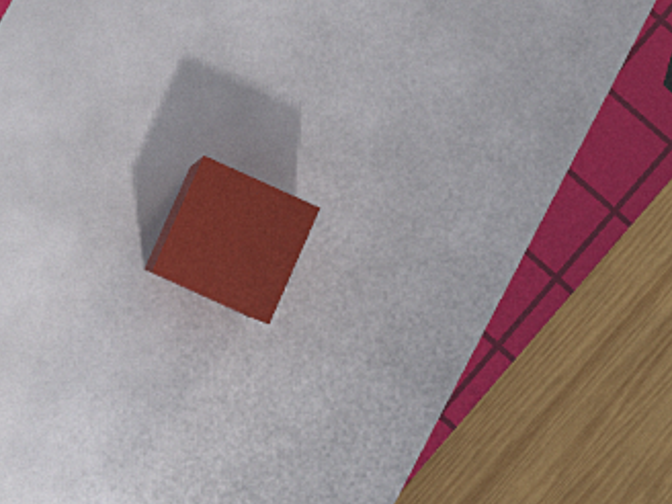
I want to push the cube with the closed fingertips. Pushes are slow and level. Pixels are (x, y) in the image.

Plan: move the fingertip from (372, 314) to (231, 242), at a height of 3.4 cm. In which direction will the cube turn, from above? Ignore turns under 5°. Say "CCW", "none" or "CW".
none
